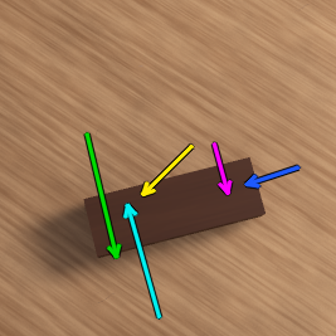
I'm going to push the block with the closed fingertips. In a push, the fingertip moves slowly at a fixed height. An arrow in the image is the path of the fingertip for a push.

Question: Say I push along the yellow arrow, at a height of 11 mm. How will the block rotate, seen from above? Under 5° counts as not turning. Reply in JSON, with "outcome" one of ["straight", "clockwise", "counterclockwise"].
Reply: {"outcome": "counterclockwise"}
